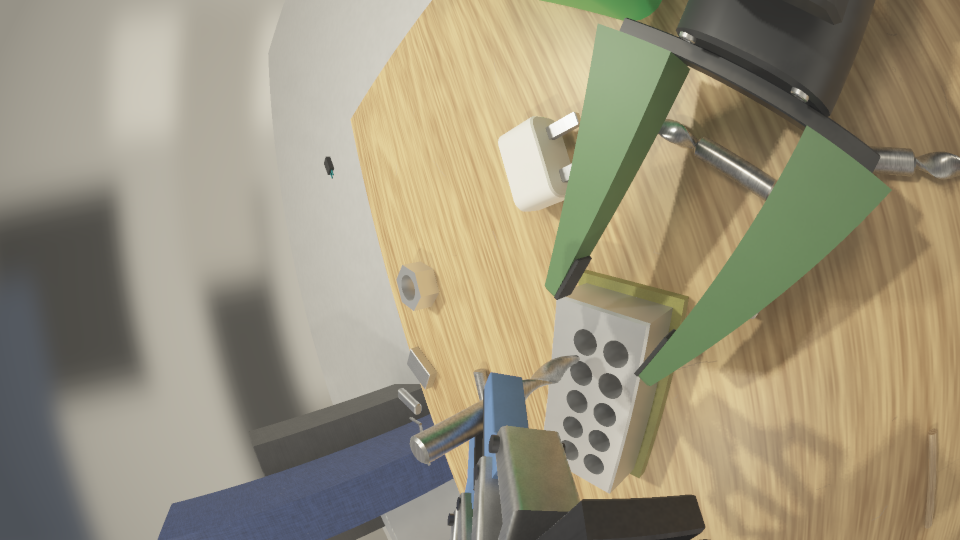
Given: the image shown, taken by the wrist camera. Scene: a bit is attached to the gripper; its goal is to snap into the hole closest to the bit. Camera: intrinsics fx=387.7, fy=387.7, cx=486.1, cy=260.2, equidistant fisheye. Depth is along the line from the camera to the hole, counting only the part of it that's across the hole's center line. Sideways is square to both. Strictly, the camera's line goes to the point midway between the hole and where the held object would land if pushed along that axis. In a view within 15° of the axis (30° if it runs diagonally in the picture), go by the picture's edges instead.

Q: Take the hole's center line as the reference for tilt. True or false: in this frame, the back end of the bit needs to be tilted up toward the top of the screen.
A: True
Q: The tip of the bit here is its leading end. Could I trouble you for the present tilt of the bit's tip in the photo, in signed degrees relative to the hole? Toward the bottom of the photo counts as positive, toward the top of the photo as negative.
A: -3°
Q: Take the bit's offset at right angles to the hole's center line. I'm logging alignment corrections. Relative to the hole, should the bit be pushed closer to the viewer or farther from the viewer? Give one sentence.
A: It should be pushed closer to the viewer.
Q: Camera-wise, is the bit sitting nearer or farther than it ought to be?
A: farther
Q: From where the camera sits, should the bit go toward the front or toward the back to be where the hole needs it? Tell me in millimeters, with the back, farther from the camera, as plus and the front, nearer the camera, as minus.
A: -4 mm
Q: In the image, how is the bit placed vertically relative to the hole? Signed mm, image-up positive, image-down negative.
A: -4 mm
